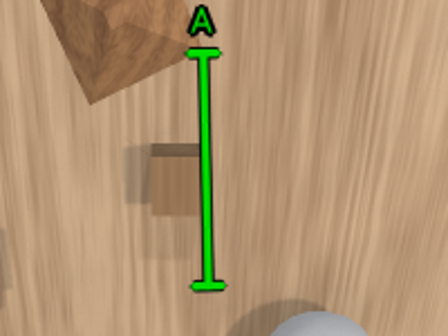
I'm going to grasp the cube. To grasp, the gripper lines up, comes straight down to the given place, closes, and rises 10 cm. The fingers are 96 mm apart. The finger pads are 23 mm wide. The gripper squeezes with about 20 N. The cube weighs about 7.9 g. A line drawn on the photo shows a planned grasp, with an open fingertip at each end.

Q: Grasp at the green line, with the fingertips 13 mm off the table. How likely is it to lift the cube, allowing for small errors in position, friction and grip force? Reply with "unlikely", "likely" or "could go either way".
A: likely
